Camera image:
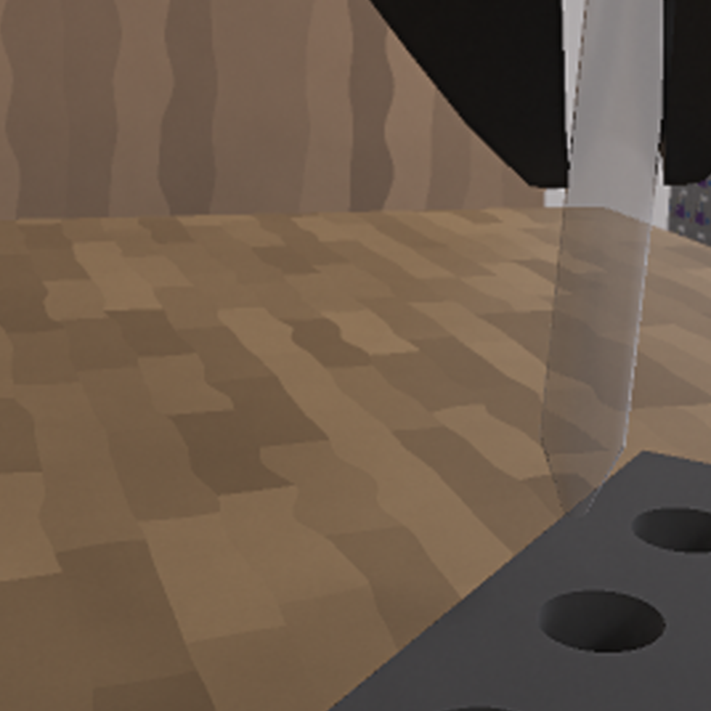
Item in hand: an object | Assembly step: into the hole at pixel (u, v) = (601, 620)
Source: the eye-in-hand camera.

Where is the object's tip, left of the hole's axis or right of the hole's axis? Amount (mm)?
3.1 mm left

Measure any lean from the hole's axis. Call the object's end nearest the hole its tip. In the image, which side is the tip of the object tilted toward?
Left

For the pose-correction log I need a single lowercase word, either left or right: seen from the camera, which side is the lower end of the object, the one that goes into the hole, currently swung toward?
left

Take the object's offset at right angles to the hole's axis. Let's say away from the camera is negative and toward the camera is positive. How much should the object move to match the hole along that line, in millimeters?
+8.8 mm

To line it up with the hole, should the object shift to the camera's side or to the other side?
the camera's side
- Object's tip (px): (574, 513)
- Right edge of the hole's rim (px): (665, 624)
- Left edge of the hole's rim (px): (536, 615)
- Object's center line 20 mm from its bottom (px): (596, 310)
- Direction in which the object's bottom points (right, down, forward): [-0.11, 0.98, 0.17]
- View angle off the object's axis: 66°
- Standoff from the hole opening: 6.1 mm
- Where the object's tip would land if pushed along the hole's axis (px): (570, 574)
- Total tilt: 3°
